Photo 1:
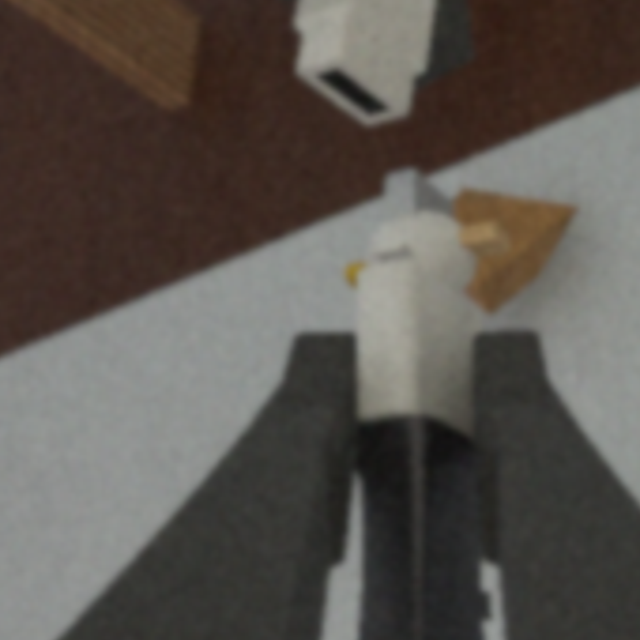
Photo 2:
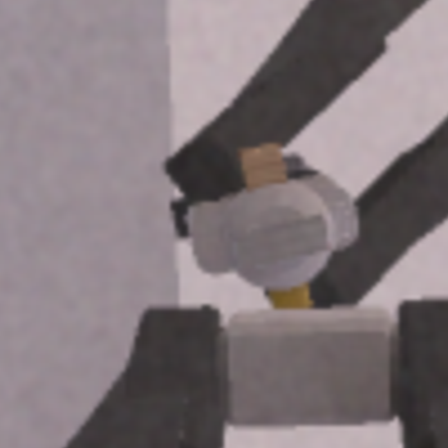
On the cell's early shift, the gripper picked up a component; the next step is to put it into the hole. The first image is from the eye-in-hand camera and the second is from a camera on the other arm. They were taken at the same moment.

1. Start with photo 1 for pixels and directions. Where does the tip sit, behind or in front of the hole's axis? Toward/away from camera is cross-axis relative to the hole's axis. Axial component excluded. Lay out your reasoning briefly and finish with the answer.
Tip at (421, 188), hole at (353, 92)
Gap along the axis ≈ 15.8 mm
Pushed straight in, it lands at (435, 85)
Its miss has a component of 20.4 px toward the viewer
Scale that way ≈ 3.73 px/mm
Offset = 20.4 / 3.73 = 5.5 mm
Answer: in front

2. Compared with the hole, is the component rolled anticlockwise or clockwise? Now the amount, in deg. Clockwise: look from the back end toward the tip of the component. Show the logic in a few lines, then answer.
Across its tip, its midline runs from (408, 191) to (433, 185)
Matched to the hole, that would run from (410, 191) to (432, 184)
So it's rolled about 10° clockwise
Answer: 10° clockwise

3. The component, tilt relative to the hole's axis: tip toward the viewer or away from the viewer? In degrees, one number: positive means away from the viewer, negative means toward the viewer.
-1

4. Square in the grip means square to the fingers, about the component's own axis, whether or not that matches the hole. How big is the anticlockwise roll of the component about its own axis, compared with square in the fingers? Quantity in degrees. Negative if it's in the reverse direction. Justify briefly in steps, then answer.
Across its tip, its midline runs from (408, 191) to (433, 185)
Square in the fingers, that would run from (407, 188) to (435, 188)
So it's rolled about 27° anticlockwise
Answer: +27

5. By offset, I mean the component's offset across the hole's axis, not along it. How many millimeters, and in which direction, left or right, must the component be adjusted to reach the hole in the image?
11.0 mm, left

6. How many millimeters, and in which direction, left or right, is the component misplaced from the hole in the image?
11.0 mm, right
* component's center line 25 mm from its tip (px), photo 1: (422, 367)
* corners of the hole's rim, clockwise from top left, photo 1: (312, 75), (337, 67), (393, 110), (369, 116)
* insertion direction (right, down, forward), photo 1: [0.11, -0.93, 0.36]
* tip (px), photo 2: (282, 244)
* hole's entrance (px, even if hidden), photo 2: (312, 350)
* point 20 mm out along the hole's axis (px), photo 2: (313, 334)
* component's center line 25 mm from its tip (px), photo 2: (269, 222)
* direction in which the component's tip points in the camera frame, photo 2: [0.12, 0.19, -0.97]
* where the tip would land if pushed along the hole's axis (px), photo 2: (278, 249)
